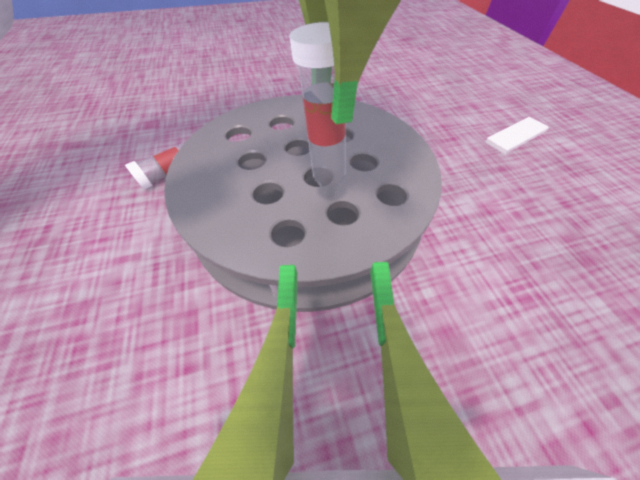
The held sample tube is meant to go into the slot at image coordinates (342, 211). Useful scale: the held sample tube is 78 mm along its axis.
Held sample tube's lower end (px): (330, 194)
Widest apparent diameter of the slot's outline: 32 px
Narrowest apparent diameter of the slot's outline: 24 px
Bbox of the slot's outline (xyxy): [326, 199, 359, 224]
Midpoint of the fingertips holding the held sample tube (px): (330, 107)
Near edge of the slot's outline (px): (342, 224)
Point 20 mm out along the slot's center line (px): (345, 185)
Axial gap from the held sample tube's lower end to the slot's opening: 2.4 mm
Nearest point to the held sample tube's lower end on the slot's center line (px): (343, 208)
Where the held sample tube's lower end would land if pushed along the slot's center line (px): (330, 197)

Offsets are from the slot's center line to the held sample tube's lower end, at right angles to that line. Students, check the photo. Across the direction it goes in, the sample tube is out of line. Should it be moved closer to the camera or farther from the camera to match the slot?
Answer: Closer

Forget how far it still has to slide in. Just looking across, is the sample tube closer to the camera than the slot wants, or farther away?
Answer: farther away

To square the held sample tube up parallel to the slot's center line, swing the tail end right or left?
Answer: Right
